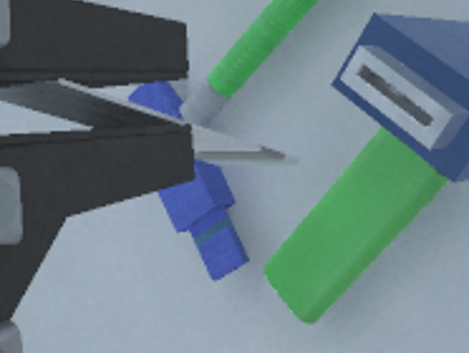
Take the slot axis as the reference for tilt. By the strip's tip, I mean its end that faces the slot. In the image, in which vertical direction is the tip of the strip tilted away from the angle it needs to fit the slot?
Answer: Down
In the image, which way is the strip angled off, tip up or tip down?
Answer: Tip down
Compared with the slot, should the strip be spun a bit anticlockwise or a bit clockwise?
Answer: clockwise
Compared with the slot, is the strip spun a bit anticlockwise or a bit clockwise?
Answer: anticlockwise
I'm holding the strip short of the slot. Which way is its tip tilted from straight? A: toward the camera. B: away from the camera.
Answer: B
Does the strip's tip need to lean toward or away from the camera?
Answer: It needs to lean toward the camera.
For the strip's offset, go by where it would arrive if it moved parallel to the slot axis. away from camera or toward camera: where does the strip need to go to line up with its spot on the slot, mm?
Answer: toward camera, 8 mm
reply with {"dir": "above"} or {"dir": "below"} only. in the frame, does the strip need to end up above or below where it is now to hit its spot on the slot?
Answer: {"dir": "above"}
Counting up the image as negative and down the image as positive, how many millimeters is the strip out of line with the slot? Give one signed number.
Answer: +8 mm
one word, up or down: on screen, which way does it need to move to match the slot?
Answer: up
